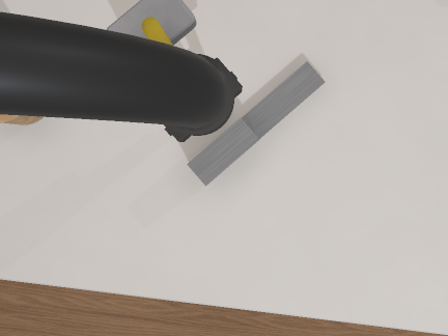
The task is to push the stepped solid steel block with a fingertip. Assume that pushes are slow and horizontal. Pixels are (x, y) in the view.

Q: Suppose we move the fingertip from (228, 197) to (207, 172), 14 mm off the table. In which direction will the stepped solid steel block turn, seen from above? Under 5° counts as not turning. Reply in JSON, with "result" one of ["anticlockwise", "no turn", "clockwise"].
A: {"result": "clockwise"}
